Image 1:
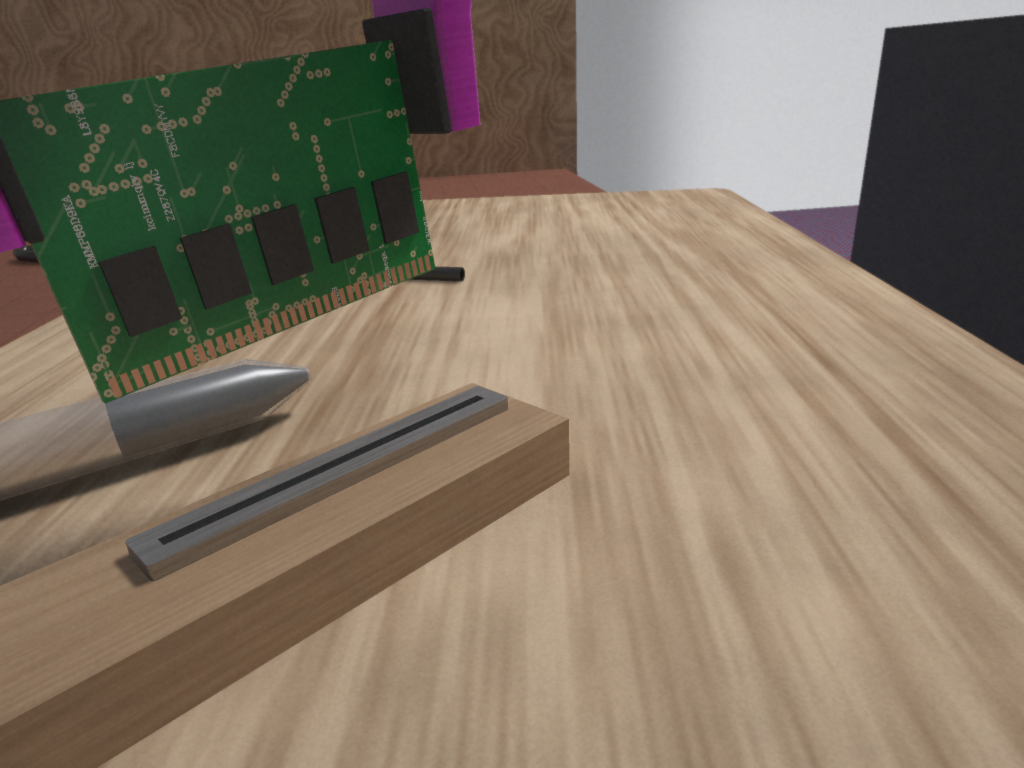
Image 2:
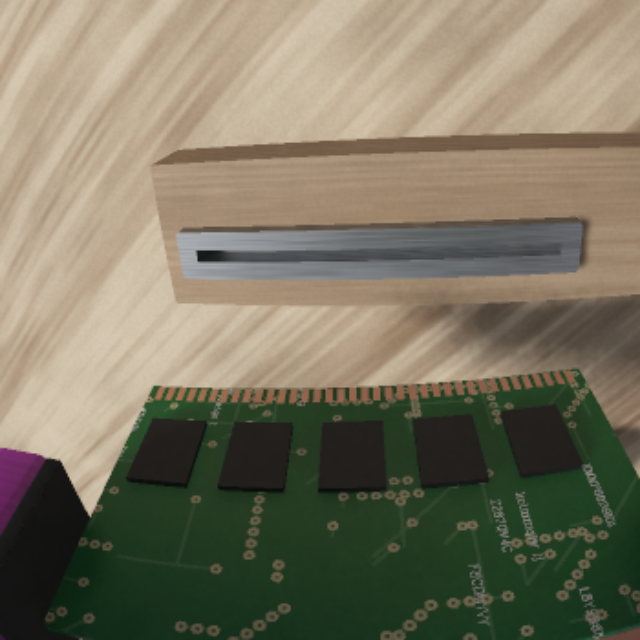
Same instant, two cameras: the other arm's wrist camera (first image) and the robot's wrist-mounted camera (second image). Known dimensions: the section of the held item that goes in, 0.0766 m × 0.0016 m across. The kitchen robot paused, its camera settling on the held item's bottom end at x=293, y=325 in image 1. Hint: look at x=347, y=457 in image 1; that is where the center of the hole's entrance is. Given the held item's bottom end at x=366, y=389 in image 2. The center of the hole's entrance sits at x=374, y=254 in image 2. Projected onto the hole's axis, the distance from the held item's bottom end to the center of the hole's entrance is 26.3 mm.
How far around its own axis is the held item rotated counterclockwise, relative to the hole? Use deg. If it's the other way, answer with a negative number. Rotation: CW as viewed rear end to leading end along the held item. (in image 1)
-1
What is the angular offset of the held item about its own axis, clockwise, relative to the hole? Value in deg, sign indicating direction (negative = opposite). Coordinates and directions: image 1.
+1
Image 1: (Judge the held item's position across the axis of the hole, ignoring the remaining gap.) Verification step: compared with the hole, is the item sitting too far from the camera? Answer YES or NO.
YES
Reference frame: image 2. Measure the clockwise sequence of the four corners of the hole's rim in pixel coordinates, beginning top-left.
x=198, y=250, x=559, y=242, x=558, y=254, x=200, y=262
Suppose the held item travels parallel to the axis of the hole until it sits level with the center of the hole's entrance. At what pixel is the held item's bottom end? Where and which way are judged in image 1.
x=313, y=436
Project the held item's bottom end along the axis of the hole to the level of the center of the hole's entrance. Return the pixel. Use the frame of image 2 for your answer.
x=376, y=313
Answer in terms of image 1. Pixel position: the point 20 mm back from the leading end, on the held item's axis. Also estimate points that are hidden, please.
x=265, y=232
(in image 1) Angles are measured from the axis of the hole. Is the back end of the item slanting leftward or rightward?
It slants leftward.
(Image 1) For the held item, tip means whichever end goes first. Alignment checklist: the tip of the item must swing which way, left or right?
left
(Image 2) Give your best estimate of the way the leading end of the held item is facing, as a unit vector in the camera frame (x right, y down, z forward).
[0.04, -0.33, 0.94]
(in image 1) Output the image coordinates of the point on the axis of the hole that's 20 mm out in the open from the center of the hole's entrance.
x=333, y=369
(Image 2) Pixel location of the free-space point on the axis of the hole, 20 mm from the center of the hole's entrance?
x=367, y=302
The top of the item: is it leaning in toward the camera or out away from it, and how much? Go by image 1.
In toward the camera, 2 degrees
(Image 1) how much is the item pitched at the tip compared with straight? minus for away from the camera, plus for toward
-2°
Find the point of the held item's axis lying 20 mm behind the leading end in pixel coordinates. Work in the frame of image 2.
x=369, y=475
